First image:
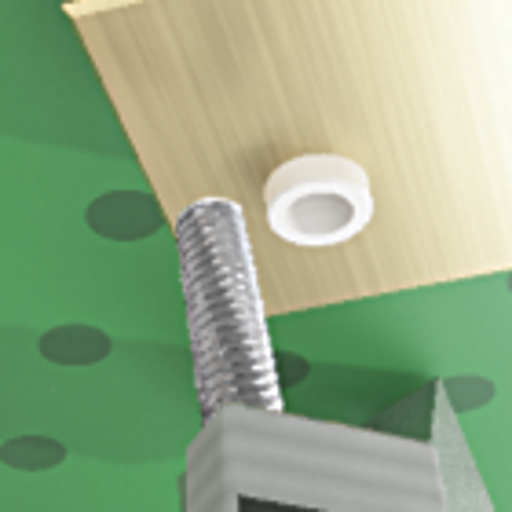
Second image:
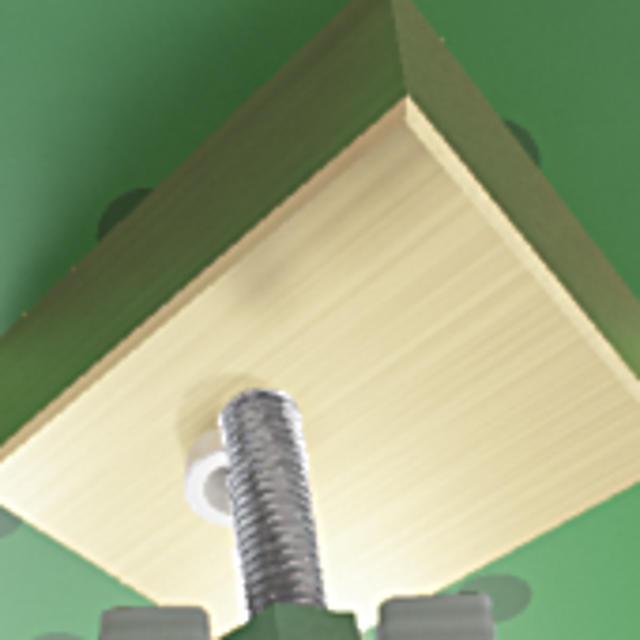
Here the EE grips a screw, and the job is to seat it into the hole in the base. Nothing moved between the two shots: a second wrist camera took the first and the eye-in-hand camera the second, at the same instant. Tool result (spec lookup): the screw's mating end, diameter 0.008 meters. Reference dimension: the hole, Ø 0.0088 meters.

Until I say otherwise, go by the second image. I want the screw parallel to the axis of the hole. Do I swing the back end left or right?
Left
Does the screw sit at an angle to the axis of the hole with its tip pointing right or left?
Left
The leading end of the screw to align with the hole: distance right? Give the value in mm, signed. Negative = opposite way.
-2.0
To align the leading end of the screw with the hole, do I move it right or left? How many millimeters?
Left, 2.0 mm
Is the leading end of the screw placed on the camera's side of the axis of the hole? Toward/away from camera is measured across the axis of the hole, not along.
Yes
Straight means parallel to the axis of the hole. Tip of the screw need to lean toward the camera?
No
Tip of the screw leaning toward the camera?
Yes
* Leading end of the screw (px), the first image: (208, 218)
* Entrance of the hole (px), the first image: (319, 214)
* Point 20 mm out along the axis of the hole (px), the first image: (342, 381)
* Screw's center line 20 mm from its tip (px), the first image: (238, 396)
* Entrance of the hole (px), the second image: (241, 490)
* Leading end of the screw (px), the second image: (259, 414)
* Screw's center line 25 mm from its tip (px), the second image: (287, 627)
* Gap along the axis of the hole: 6.7 mm
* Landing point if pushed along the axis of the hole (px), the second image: (258, 369)
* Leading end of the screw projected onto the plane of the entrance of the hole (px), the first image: (206, 167)
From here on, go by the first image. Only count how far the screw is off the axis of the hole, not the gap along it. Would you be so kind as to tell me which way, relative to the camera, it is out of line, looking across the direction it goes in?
Toward the camera
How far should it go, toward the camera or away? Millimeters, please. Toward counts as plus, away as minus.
-10.6 mm
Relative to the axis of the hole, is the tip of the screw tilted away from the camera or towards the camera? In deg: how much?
Away, 2 deg
